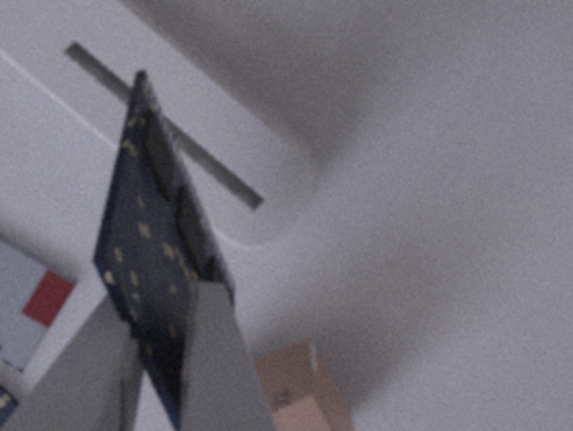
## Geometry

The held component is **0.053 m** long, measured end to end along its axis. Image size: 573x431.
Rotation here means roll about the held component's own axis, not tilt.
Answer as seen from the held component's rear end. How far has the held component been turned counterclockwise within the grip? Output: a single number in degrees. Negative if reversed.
21
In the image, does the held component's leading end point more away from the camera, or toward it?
Away
